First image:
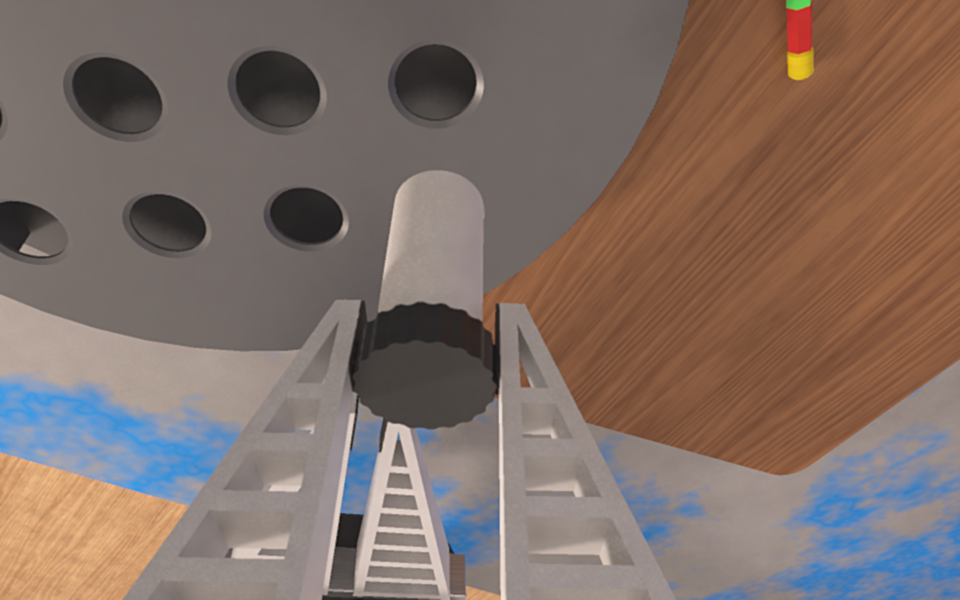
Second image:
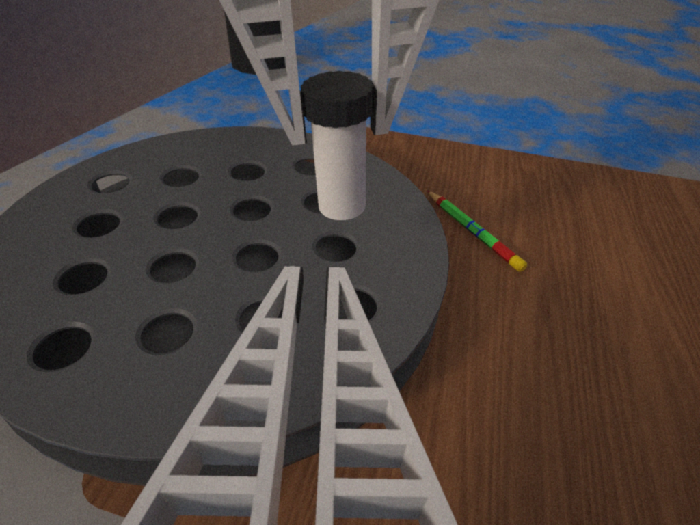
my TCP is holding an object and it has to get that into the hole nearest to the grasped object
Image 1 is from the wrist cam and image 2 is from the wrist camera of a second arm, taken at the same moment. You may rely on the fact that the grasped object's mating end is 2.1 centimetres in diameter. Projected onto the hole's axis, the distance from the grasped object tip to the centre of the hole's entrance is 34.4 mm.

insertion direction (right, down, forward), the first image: [-0.06, -0.69, 0.72]
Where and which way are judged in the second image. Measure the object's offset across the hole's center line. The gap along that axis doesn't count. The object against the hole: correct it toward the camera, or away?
away
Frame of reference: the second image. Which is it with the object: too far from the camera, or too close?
Too close to the camera, 13 mm.
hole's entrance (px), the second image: (336, 245)
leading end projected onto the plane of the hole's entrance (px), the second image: (340, 262)
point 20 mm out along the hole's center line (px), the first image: (437, 125)
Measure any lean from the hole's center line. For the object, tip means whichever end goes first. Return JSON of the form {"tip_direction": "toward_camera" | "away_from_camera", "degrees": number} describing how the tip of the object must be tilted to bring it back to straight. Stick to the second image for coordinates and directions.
{"tip_direction": "toward_camera", "degrees": 2}
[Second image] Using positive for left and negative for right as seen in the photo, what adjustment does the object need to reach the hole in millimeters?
+2 mm
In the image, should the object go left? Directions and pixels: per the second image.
Yes
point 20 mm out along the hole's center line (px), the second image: (336, 215)
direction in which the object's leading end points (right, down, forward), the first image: [0.01, -0.71, 0.71]
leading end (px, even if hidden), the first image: (439, 204)
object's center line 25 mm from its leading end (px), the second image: (340, 158)
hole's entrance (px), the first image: (436, 86)
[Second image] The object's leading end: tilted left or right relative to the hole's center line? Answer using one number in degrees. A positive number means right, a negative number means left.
4
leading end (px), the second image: (342, 206)
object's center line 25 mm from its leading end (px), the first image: (433, 276)
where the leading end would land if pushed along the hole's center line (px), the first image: (436, 130)
